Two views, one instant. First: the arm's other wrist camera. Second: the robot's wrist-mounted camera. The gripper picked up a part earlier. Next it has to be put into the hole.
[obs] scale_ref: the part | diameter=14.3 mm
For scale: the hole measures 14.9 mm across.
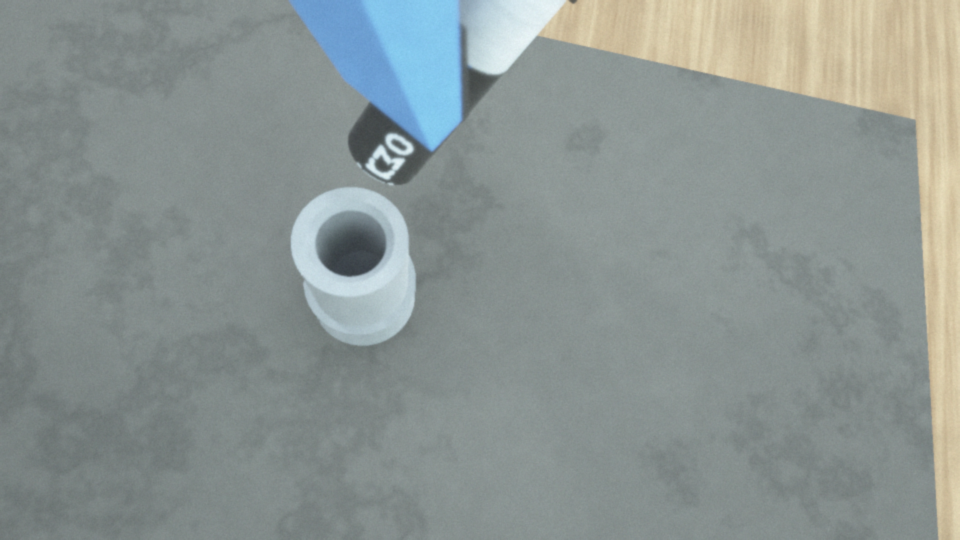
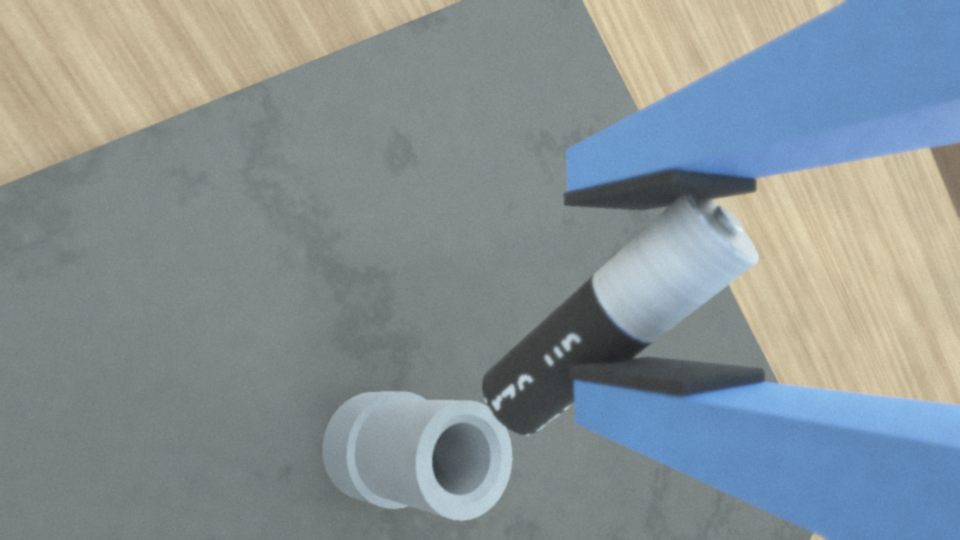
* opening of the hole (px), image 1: (350, 240)
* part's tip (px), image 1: (382, 153)
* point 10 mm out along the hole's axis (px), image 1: (346, 223)
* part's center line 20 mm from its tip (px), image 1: (438, 81)
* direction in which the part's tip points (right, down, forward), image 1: [-0.56, 0.47, 0.68]
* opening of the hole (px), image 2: (466, 459)
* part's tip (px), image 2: (511, 401)
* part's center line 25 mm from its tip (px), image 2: (604, 323)
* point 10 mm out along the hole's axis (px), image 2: (494, 463)
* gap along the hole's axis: 19.6 mm
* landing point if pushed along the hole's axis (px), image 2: (455, 400)
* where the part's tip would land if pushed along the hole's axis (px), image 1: (385, 196)
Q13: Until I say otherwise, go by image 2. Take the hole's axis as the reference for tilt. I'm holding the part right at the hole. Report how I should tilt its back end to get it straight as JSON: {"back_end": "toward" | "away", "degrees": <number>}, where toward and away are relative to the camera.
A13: {"back_end": "toward", "degrees": 5}
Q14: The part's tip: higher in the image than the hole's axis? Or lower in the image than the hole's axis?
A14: higher
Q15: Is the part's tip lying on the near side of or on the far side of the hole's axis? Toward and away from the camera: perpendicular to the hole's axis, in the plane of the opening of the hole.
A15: near side
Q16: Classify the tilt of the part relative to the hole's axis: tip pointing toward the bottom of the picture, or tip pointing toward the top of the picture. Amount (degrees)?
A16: 31° down
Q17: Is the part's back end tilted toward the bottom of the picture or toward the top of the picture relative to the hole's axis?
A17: up
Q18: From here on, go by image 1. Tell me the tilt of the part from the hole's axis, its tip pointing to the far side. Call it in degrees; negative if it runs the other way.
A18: -10
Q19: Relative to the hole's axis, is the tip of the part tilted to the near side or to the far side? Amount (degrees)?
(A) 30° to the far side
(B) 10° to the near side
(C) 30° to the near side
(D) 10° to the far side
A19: B
